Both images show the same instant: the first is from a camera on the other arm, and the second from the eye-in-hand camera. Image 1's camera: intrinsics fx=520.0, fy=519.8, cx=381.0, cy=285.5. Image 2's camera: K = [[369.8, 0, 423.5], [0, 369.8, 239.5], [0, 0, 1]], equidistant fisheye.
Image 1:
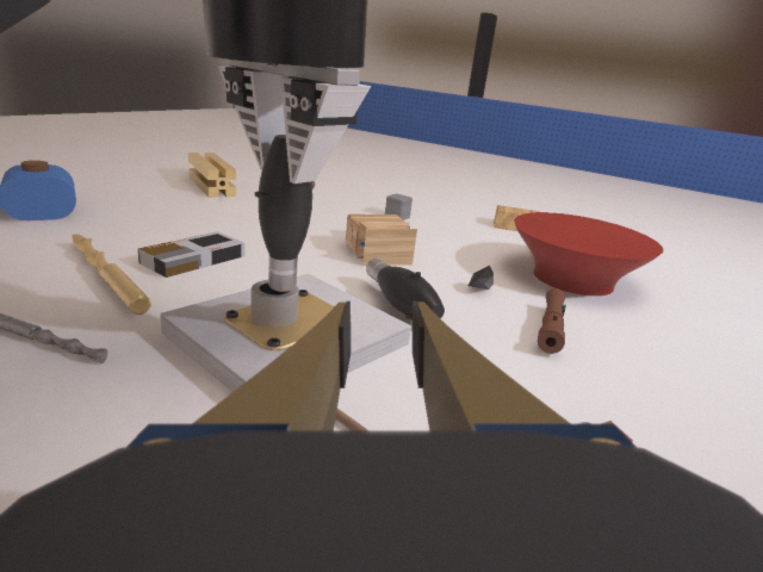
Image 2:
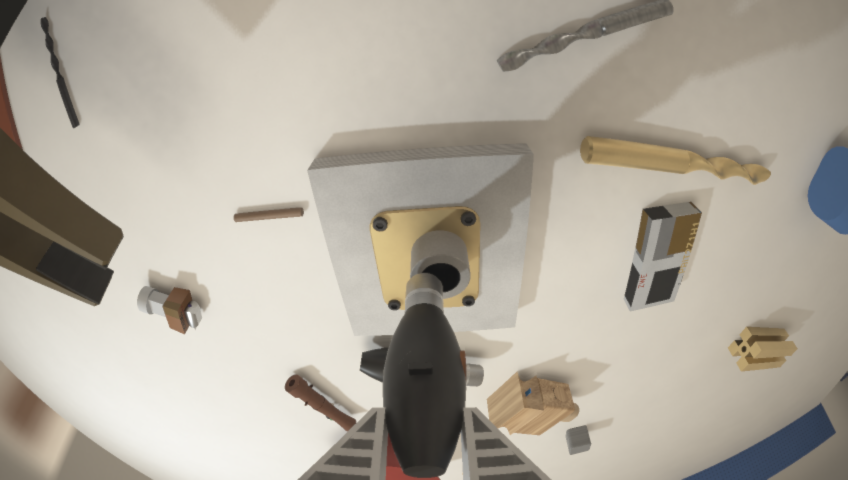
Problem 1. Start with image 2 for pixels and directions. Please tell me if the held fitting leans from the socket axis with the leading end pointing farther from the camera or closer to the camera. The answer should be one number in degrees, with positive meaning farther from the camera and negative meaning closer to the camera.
0
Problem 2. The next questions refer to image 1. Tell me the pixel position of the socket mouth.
[275, 288]
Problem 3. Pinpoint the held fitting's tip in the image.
[282, 286]
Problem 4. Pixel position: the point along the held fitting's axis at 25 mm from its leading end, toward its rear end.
[283, 243]
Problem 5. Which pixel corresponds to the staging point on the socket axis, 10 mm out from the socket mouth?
[275, 271]
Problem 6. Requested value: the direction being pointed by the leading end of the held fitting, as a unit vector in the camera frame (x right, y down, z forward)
[-0.11, 0.91, 0.40]
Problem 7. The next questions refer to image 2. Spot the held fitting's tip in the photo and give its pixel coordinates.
[424, 284]
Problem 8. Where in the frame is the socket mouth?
[440, 278]
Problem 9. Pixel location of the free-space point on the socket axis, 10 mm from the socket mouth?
[441, 294]
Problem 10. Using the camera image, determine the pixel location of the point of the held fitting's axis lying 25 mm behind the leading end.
[424, 330]
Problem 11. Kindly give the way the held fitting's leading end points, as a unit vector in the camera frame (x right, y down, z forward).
[0.00, -0.59, 0.81]
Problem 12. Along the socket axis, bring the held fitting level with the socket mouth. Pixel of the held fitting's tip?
[424, 278]
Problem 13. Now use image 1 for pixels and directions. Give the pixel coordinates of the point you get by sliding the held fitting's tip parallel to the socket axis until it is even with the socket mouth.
[282, 292]
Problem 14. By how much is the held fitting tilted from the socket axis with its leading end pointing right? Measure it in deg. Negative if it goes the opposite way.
0
